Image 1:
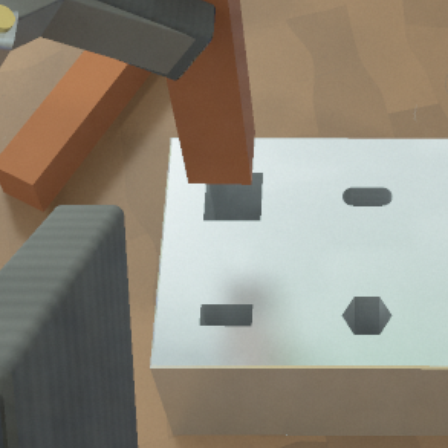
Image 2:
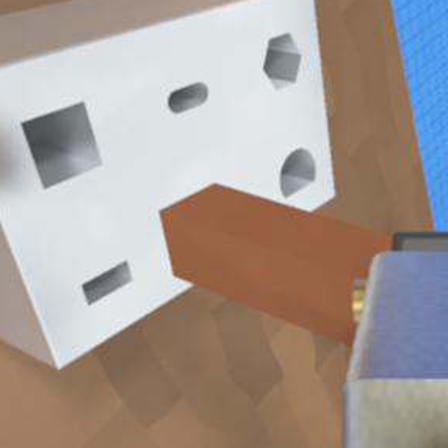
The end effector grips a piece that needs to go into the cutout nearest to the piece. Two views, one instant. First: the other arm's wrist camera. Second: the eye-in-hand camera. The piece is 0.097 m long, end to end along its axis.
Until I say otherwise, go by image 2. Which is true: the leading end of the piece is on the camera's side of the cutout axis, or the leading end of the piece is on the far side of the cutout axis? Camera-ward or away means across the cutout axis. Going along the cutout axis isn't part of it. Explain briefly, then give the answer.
Image 2: tip at (194, 229), cutout at (64, 145)
Image 1: tip at (222, 157), cutout at (233, 196)
Let g be the gap along the axis, d the offset away from image 2's camera, and s the offset downward in image 2
s ≈ 8.8 mm
In image 2 it looks 26.3 mm out along the axis: 0.57 g + 0.82 d - 0.04 s = 26.3
In image 1 it looks 9.4 mm out along the axis: 0.55 g - 0.62 d - 0.56 s = 9.4
Solving: g = 35.1 mm, d = 8.1 mm
Answer: far side
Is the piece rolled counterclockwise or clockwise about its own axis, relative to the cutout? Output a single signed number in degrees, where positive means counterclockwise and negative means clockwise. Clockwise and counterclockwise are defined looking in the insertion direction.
-1
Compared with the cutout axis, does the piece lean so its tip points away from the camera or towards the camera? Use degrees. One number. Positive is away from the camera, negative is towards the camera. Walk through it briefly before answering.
If it were straight, the piece would be seen about 44° from end-on
It's seen about 46° from end-on
Its rear end leans 46 - 44 = 2° away from the camera, so its tip points towards the camera
Answer: -2
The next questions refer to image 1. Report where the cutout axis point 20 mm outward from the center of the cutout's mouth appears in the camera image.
(226, 152)
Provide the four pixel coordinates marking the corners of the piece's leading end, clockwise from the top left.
(193, 130), (255, 131), (251, 184), (188, 183)
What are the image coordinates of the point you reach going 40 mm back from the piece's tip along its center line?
(205, 52)
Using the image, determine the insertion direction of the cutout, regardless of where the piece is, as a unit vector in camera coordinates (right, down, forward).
[0.00, 0.47, 0.88]
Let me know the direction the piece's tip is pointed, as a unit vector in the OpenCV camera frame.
[-0.01, 0.45, 0.89]
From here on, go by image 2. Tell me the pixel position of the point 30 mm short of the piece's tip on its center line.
(310, 269)
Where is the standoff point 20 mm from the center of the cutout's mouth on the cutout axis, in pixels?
(125, 162)
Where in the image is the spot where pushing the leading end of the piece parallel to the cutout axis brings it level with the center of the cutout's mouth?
(84, 192)
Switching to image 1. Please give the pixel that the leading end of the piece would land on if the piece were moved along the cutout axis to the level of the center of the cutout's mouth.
(235, 234)
